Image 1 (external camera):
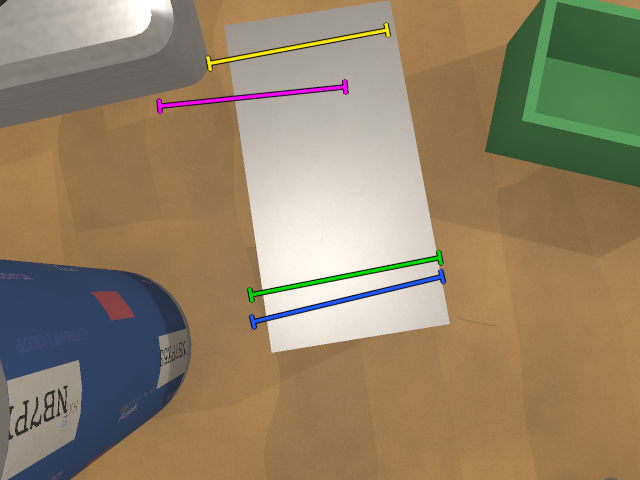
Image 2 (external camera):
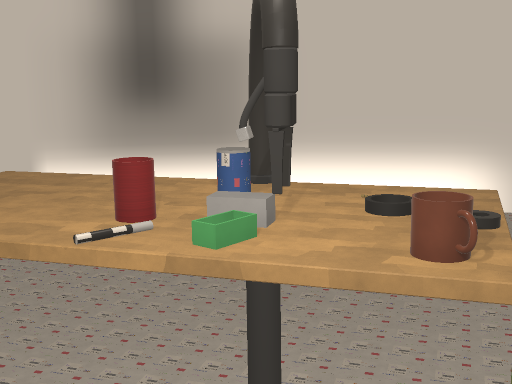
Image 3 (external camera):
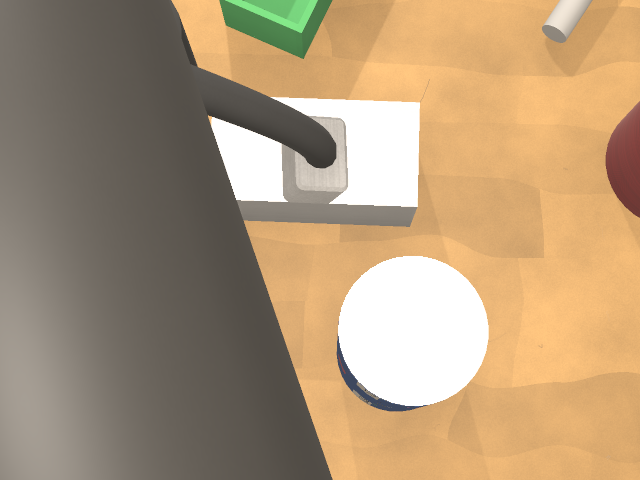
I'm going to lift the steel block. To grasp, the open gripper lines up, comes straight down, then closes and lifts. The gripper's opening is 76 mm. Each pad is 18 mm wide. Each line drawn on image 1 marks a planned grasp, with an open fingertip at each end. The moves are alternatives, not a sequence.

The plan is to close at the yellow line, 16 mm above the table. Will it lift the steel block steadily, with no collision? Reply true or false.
false

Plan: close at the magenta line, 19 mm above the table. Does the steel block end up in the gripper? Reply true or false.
false
